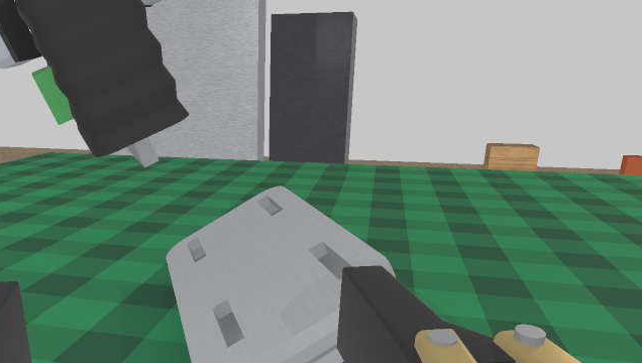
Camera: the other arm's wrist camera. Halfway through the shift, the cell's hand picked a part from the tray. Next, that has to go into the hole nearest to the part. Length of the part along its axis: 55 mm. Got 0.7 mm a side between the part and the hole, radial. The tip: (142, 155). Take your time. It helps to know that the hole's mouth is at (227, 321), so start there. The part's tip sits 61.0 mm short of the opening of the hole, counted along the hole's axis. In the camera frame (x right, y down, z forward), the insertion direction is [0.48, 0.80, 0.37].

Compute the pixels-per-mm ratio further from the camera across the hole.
1.4
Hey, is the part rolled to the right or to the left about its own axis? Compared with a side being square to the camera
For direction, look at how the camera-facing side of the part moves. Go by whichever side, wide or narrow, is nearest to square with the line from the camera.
Right
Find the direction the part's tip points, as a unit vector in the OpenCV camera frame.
[0.34, 0.82, 0.46]
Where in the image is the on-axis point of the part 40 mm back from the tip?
(84, 30)
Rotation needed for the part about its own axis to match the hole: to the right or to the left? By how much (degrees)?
Left, 7°
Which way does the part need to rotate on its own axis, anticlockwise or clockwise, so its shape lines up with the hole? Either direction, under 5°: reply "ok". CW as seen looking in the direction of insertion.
Clockwise
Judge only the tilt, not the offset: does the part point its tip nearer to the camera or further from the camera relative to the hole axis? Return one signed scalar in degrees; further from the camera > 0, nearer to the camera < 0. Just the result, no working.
+7
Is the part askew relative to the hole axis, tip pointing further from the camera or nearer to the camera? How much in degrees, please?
Further, 7°
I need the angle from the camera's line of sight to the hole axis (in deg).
62°
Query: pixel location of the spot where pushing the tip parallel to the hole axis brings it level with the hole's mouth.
(233, 299)
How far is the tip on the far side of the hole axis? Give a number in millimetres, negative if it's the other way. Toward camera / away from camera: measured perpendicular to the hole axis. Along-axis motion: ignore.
+12
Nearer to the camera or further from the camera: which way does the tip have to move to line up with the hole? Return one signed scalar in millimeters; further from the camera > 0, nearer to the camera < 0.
-12
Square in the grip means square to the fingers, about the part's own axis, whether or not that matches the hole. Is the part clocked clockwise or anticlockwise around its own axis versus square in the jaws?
Anticlockwise
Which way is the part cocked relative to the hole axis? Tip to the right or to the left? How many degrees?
Left, 7°
